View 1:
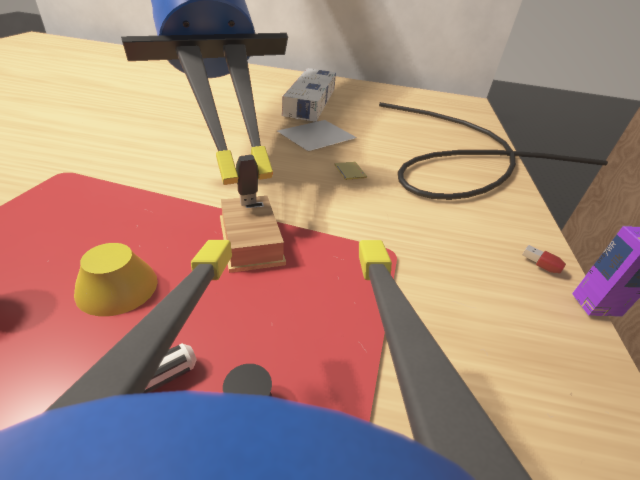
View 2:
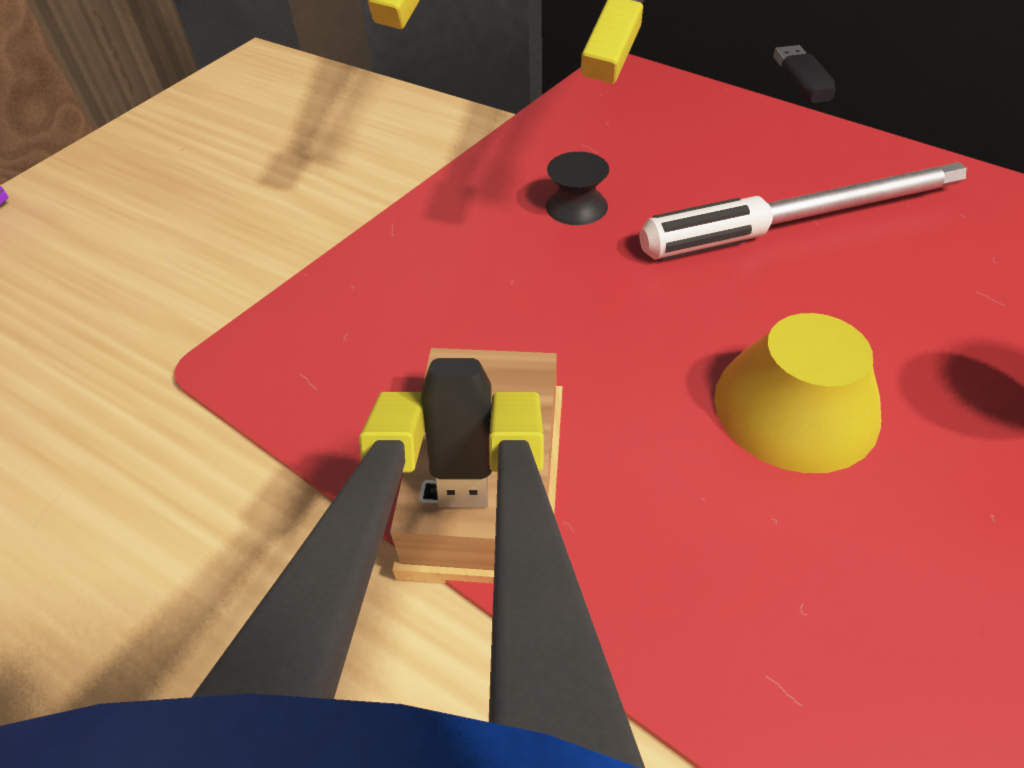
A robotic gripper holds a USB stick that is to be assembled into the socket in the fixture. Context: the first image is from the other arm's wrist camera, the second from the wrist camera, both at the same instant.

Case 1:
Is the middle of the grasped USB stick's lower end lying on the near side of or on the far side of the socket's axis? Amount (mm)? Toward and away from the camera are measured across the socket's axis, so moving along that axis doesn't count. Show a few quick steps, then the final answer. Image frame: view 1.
View 1: tip at (248, 202), socket at (254, 205)
View 2: tip at (463, 500), socket at (448, 492)
Let g be the gap along the axis, d the offset away from view 1's camera, and s the offset to the right in view 1
s ≈ -4.4 mm
In view 1 it looks 1.6 mm out along the axis: 0.83 g + 0.56 d + 0.01 s = 1.6
In view 2 it looks -2.7 mm out along the axis: 0.55 g - 0.76 d + 0.36 s = -2.7
Solving: g = 0.7 mm, d = 1.9 mm
=> Far side, 1.9 mm

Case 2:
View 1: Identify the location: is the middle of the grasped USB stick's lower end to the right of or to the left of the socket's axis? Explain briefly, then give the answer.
Tip at (248, 202), socket at (254, 205)
Gap along the axis ≈ 0.7 mm
Pushed straight in, it lands at (248, 203)
Its miss has a component of 5.9 px left
Scale that way ≈ 1.32 px/mm
Offset = 5.9 / 1.32 = 4.5 mm
=> Left

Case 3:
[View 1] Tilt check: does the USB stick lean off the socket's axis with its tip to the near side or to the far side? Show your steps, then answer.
If it were straight, the USB stick would be seen about 56° from end-on
It's seen about 47° from end-on
Its back end leans 56 - 47 = 9° to the near side, so its tip points to the far side
=> Far side

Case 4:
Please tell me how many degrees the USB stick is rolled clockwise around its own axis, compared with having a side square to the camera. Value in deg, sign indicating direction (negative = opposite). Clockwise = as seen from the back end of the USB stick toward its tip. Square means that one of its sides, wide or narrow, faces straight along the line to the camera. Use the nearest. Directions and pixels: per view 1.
-13

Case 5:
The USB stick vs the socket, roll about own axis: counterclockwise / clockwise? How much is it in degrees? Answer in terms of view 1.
Counterclockwise, 6°

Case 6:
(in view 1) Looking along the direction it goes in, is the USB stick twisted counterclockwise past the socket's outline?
Yes.

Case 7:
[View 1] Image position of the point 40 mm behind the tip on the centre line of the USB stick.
(246, 160)

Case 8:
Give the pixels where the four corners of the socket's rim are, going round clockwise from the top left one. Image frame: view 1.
(245, 204), (261, 202), (262, 206), (246, 207)

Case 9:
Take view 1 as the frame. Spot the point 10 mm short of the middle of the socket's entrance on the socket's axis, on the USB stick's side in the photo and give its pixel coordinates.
(254, 193)

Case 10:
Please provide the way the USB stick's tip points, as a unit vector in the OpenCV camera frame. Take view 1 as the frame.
[-0.11, 0.66, 0.74]

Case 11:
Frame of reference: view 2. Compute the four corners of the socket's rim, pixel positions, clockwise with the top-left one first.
(425, 483), (474, 485), (471, 502), (422, 499)

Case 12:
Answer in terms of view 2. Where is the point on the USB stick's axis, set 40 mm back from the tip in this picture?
(455, 374)

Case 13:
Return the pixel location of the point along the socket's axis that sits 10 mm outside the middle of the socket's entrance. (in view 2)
(444, 469)

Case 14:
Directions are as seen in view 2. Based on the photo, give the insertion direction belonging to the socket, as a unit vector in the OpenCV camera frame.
[0.04, 0.64, 0.77]

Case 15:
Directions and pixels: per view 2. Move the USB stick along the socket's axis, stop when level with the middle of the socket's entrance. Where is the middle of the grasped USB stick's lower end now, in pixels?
(463, 502)

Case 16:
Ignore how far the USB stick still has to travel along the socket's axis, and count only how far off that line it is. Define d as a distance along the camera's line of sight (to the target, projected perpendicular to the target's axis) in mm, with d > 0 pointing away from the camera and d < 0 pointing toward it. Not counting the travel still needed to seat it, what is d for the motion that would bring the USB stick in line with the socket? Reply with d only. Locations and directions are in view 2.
3.6

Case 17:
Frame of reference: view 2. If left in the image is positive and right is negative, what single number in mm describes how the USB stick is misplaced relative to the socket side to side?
-3.2 mm

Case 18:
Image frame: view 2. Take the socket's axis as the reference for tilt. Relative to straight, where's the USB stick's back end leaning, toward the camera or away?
It's leaning away from the camera.
